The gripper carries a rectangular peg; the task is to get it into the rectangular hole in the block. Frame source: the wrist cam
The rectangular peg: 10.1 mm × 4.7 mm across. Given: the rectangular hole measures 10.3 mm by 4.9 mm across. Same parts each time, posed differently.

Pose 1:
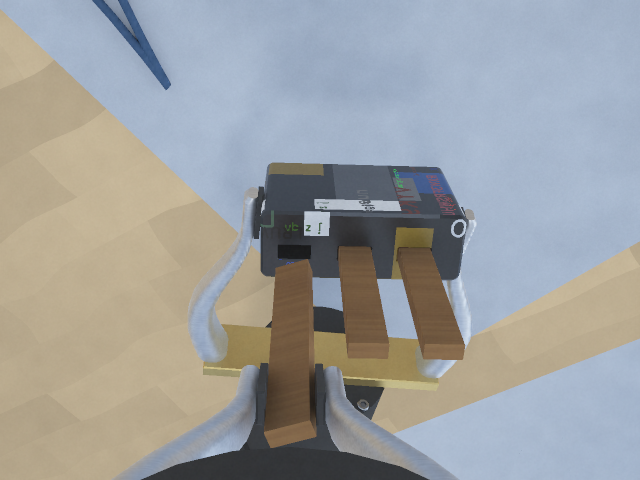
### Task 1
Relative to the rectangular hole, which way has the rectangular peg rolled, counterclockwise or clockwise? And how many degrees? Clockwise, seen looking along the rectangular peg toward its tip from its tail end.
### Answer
Counterclockwise, 19.3°
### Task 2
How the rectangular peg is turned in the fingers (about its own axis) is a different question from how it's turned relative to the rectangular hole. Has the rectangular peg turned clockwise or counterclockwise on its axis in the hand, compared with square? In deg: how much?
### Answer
Counterclockwise, 19.3°
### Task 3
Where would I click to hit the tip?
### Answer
(294, 269)
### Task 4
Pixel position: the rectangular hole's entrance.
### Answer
(294, 252)
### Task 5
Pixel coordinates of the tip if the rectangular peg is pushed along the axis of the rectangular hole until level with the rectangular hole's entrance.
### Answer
(294, 252)

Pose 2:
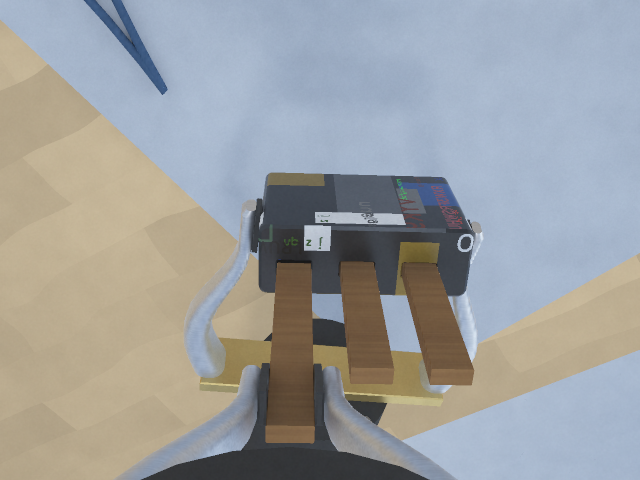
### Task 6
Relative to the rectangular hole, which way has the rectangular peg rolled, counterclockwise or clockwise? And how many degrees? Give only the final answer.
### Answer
0.0°
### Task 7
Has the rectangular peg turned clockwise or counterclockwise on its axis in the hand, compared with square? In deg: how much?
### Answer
0.0°
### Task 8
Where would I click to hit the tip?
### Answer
(293, 269)
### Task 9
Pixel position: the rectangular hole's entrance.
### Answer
(294, 267)
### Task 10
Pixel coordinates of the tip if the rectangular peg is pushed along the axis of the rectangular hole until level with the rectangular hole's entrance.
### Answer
(294, 267)

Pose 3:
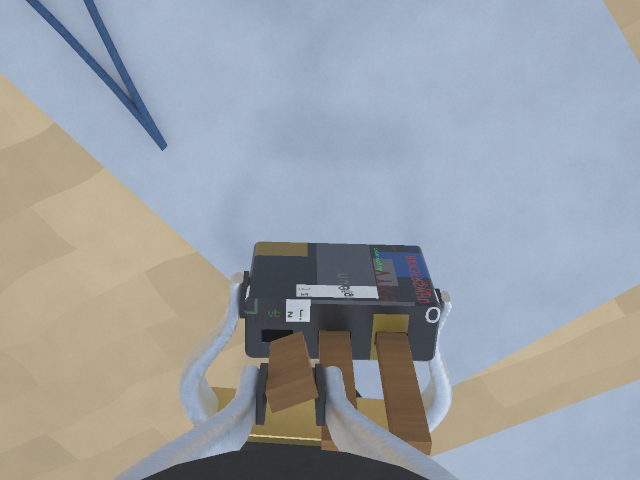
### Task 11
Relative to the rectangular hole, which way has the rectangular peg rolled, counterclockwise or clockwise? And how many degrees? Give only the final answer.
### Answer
Counterclockwise, 19.9°
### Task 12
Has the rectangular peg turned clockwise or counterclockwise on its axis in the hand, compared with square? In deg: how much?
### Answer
Counterclockwise, 20.0°
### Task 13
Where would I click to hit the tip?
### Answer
(288, 343)
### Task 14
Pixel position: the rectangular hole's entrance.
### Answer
(277, 336)
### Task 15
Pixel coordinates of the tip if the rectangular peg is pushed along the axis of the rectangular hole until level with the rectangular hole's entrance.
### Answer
(289, 318)
